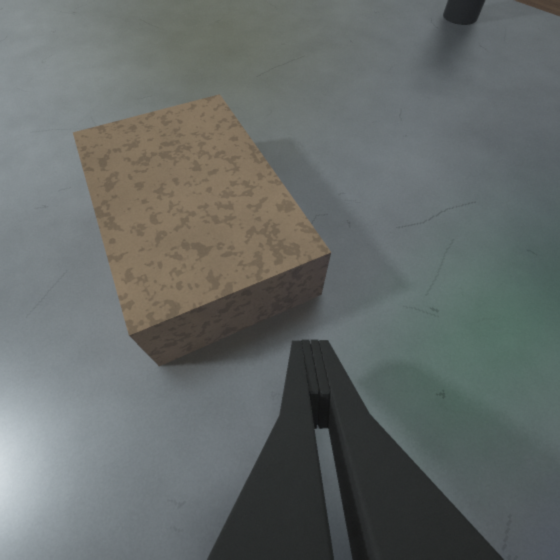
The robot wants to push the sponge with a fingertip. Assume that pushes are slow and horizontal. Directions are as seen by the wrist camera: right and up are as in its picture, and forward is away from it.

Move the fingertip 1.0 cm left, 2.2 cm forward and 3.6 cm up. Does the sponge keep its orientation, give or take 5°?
No.

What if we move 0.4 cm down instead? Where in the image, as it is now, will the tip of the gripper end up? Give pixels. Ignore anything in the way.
[309, 368]
